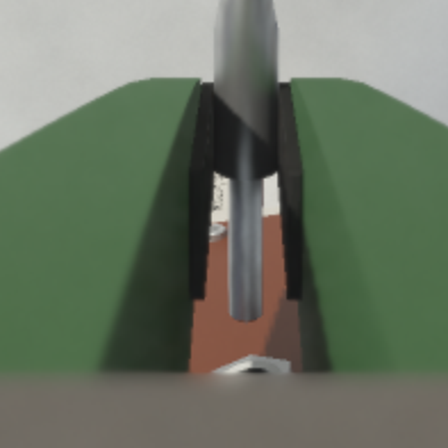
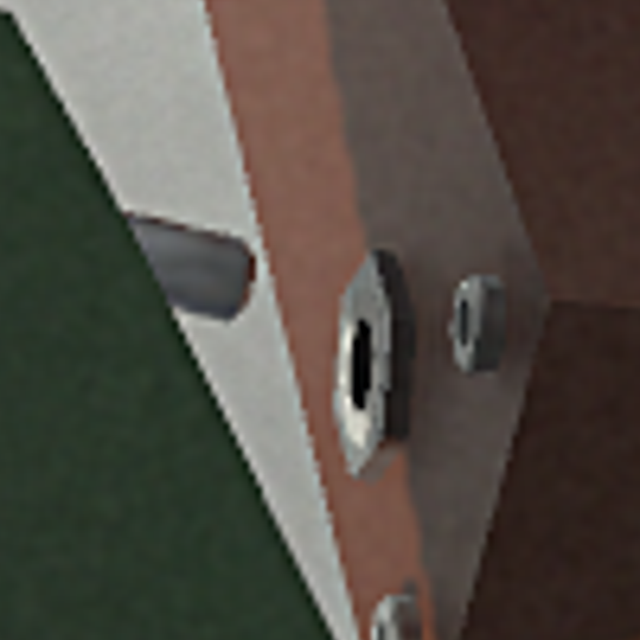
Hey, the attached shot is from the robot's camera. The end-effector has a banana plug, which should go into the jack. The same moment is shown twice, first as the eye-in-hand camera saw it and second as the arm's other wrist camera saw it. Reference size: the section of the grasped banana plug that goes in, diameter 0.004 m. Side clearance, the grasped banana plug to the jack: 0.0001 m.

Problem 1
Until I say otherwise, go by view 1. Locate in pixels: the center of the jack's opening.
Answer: (251, 377)

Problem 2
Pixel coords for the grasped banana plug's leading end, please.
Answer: (246, 317)

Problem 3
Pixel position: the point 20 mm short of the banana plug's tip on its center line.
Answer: (246, 152)

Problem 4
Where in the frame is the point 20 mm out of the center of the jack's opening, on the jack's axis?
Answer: (226, 211)

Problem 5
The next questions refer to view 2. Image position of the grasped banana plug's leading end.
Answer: (245, 282)

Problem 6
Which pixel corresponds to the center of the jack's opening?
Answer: (361, 364)

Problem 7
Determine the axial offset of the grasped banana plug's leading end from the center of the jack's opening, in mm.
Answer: 4.7 mm

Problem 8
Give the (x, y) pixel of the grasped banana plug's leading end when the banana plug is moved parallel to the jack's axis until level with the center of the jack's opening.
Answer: (342, 292)

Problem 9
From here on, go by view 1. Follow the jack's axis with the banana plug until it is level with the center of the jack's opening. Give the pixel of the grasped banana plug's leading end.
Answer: (251, 354)

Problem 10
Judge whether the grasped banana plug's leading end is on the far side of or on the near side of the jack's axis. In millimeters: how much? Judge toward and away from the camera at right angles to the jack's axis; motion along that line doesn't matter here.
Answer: Far side, 5.3 mm

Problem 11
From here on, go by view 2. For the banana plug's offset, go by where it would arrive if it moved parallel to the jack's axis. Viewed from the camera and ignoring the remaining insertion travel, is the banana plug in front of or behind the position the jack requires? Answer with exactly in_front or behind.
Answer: behind

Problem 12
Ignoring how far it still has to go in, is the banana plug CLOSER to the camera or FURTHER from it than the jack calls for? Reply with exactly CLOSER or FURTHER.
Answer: FURTHER
